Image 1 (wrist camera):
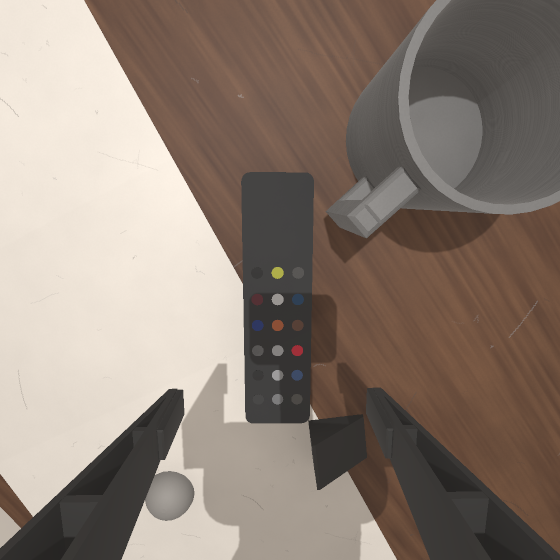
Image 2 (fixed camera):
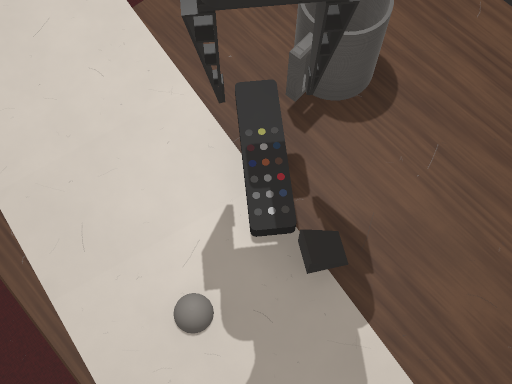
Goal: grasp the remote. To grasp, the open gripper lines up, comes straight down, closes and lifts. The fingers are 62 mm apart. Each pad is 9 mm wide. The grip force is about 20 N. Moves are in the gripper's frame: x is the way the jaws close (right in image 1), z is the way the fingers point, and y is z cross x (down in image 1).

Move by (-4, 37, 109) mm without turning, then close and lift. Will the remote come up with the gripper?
Yes.

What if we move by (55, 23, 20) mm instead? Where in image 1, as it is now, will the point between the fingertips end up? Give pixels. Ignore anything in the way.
(412, 426)

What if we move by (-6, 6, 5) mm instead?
(259, 407)

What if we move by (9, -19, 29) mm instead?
(297, 321)

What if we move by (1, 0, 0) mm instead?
(278, 400)

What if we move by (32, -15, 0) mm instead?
(371, 359)

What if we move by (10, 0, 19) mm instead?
(300, 375)

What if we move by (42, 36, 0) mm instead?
(393, 491)

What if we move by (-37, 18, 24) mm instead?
(185, 411)
